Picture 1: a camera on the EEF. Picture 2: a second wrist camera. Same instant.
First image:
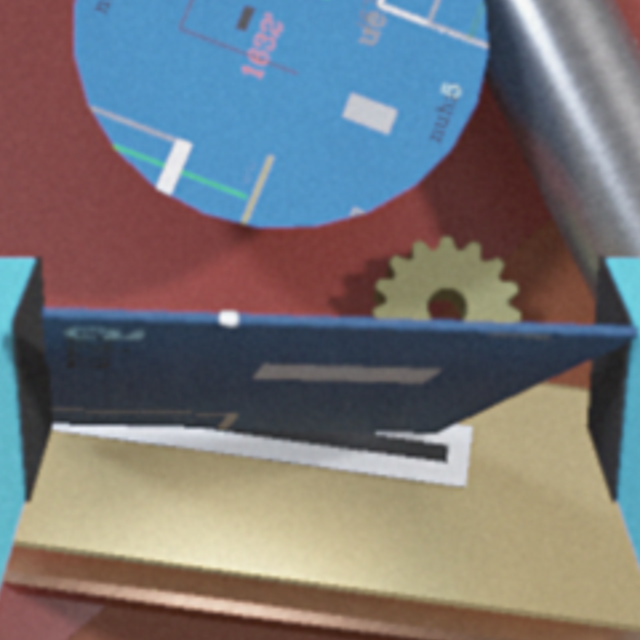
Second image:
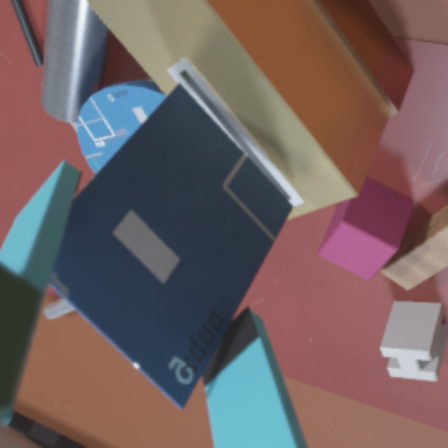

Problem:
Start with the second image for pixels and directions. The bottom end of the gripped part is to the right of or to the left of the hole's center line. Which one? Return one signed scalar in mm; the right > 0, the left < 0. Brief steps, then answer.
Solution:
Leading end at [237, 146], hole at [237, 138]
Gap along the axis ≈ 3.4 mm
Pushed straight in, it lands at [241, 139]
Its miss has a component of 3.5 px to the right
Scale that way ≈ 3.13 px/mm
Offset = 3.5 / 3.13 = 1.1 mm
Final answer: +1.1
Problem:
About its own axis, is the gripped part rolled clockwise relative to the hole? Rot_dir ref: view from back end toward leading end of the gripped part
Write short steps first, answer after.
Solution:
Across its leading end, its midline runs from [182, 86] to [290, 203]
Matched to the hole, that would run from [189, 80] to [282, 207]
So it's rolled about 7° anticlockwise
Final answer: No
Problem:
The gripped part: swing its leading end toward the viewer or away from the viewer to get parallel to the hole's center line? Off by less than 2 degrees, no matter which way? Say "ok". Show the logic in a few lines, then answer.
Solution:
If it were straight, the gripped part would be seen about 44° from end-on
It's seen about 38° from end-on
Its back end leans 44 - 38 = 6° toward the viewer, so its leading end points away from the viewer
Final answer: Toward
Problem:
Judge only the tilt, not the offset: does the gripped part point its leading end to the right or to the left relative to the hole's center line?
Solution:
Right
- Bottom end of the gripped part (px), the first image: [247, 427]
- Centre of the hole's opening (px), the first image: [253, 426]
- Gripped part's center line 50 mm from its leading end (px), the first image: [295, 377]
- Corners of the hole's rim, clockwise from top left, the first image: [58, 389], [449, 444], [447, 463], [55, 409]
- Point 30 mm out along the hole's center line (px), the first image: [260, 383]
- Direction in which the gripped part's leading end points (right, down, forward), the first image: [-0.14, 0.16, 0.98]
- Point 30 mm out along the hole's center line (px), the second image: [201, 200]
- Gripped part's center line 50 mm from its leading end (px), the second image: [169, 242]
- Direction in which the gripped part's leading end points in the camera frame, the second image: [0.46, -0.64, 0.62]
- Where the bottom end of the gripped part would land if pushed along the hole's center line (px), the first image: [246, 431]
